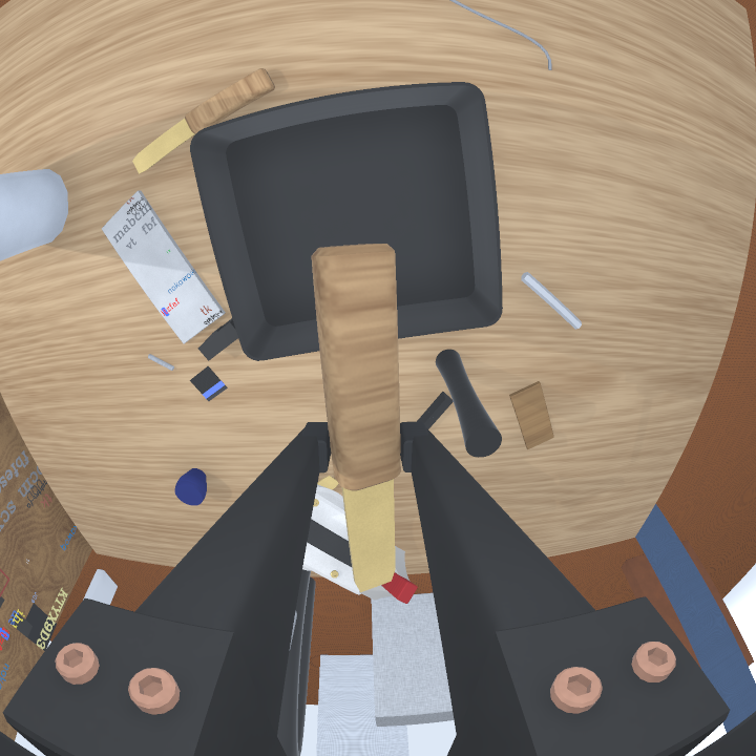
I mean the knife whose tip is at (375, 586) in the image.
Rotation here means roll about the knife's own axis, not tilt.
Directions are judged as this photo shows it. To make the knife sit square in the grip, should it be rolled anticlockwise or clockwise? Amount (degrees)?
23° clockwise

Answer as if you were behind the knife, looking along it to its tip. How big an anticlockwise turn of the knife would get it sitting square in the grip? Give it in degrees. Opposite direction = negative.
-23

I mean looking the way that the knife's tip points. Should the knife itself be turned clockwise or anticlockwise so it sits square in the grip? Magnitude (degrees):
23° clockwise

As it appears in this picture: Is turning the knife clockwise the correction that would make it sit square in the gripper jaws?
yes
